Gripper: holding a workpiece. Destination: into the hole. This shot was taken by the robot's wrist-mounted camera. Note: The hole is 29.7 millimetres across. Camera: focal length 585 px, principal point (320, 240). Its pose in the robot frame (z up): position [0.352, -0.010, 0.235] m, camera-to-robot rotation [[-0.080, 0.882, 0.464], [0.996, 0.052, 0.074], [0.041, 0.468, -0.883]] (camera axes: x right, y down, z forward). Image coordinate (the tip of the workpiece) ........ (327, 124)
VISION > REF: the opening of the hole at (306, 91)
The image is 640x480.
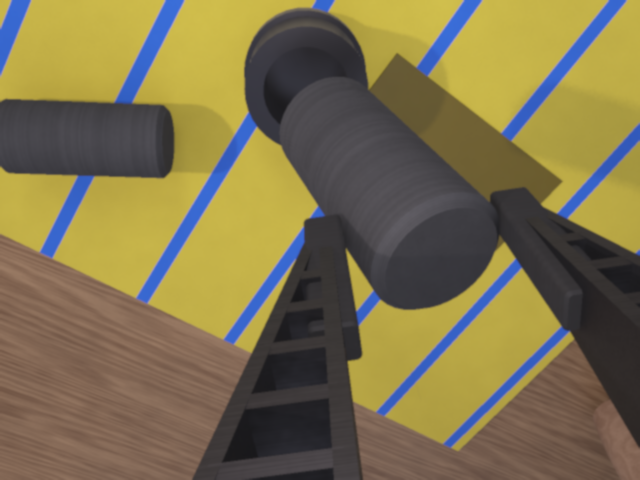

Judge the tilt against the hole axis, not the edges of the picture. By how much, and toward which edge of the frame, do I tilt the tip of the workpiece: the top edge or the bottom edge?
9° toward the bottom edge
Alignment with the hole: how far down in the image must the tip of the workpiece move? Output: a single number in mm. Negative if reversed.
2.3
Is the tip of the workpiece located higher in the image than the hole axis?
yes
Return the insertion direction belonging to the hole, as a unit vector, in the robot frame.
[0.00, 0.00, -1.00]
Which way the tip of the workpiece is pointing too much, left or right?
It points too much to the left.
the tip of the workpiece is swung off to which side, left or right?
left
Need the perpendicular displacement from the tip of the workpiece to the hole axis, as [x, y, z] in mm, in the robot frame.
[2.7, -4.4, 0.0]
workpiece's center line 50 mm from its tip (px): (413, 227)
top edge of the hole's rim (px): (306, 47)
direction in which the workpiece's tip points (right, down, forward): [-0.35, -0.57, 0.74]
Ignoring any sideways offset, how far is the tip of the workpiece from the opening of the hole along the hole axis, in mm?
Unclear when looking along the axis: probably 32 to 54 mm. A side view would settle it.
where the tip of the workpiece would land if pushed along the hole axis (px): (320, 84)
